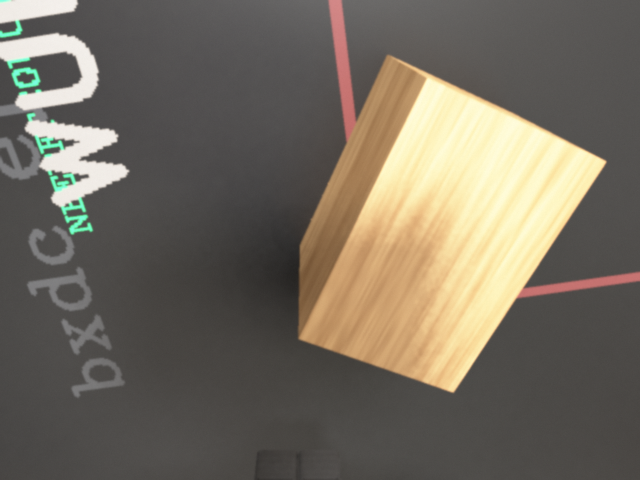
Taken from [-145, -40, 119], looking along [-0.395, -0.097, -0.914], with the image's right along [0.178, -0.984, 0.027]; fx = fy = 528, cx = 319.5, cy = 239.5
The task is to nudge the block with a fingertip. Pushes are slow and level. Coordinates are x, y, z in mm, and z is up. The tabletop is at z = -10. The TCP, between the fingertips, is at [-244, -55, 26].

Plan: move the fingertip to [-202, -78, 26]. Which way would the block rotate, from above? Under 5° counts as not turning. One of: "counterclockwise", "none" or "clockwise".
counterclockwise
